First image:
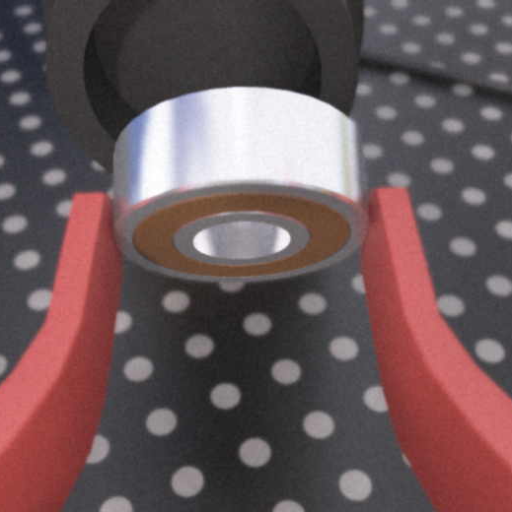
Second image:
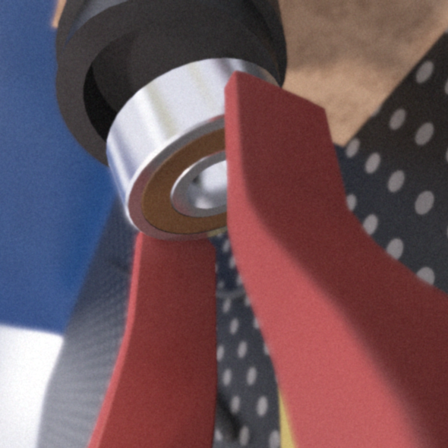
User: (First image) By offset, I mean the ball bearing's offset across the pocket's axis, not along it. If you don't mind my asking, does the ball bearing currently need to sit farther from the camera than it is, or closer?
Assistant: closer

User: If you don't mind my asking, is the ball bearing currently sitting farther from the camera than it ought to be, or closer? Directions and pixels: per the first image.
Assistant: farther

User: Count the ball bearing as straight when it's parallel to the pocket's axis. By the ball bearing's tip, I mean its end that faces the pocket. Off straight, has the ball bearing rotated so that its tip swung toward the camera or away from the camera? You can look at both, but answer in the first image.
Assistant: Toward the camera

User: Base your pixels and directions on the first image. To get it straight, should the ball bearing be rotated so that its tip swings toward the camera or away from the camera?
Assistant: Away from the camera

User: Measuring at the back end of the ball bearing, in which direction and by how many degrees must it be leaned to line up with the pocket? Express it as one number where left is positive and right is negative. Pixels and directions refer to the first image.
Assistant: +2°

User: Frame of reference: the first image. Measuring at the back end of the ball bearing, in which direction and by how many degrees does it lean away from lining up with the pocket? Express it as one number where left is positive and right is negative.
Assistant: -2°

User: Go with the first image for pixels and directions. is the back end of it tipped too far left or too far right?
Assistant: right

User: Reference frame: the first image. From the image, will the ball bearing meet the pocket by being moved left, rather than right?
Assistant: Yes

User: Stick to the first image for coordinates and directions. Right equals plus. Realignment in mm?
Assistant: -4 mm

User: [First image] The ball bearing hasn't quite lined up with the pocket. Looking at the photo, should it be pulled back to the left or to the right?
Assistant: It should be pulled back to the left.
